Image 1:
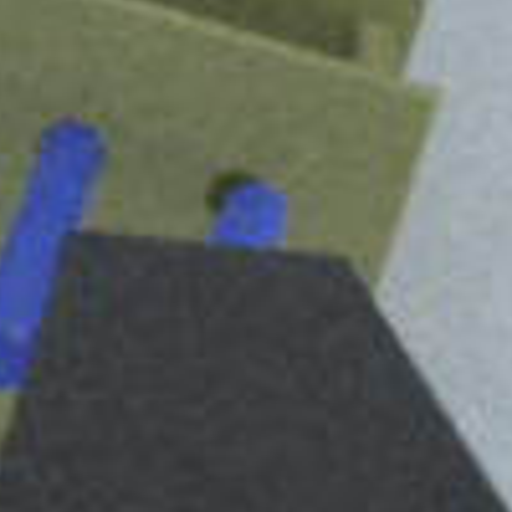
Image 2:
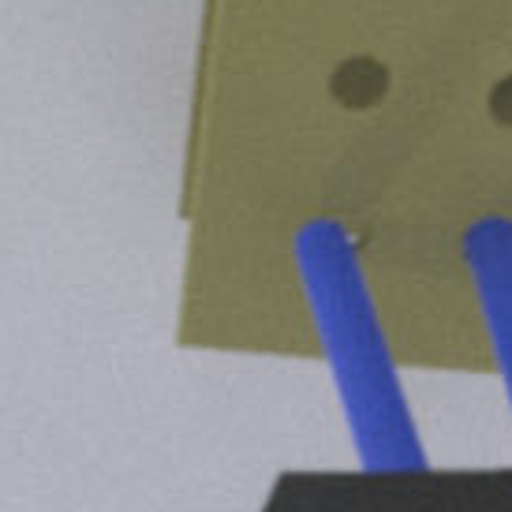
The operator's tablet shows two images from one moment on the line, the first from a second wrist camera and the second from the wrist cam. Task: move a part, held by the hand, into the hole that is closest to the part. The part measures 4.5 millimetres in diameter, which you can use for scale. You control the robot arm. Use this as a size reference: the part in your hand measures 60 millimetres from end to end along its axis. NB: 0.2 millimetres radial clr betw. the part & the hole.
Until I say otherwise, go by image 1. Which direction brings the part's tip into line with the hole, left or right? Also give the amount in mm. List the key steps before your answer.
Tip at [256, 211], hole at [235, 203]
Gap along the axis ≈ 1.2 mm
Pushed straight in, it lands at [257, 204]
Its miss has a component of 21.7 px right
Scale that way ≈ 13.35 px/mm
Offset = 21.7 / 13.35 = 1.6 mm
Answer: Left, 1.6 mm

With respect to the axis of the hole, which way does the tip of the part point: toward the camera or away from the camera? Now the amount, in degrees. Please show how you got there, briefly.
Tip at [256, 211]
10 mm back along its center line: [237, 248]
If it were straight, that would be at [251, 265]
The difference has a component of 14.6 px toward the camera
At about 13.48 px/mm, that's 14.6 / 13.48 = 1.1 mm
Its back end leans asin(1.1 / 10) = 6° that way, so its tip points away from the camera
Answer: Away, 6°

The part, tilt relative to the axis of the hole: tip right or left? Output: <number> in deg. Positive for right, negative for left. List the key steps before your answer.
Tip at [256, 211]
10 mm back along its center line: [237, 248]
If it were straight, that would be at [251, 265]
The difference has a component of 15.6 px left
At about 14.31 px/mm, that's 15.6 / 14.31 = 1.1 mm
Its back end leans asin(1.1 / 10) = 6° that way, so its tip points right
Answer: +6

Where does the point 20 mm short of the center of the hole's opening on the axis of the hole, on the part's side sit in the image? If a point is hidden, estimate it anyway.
[221, 318]

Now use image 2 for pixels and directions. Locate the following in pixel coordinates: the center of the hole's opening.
[339, 230]

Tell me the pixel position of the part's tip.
[320, 239]

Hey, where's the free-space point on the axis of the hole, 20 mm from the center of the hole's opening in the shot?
[357, 348]

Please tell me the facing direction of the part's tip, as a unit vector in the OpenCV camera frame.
[-0.21, -0.43, 0.88]

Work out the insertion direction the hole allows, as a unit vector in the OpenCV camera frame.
[-0.10, -0.34, 0.93]

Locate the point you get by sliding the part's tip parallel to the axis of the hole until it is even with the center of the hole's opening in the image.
[319, 232]

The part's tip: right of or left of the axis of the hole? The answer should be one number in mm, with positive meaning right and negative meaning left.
-1.6

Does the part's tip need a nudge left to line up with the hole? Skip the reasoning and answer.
No

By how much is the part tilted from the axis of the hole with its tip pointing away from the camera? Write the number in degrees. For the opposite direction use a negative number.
-7
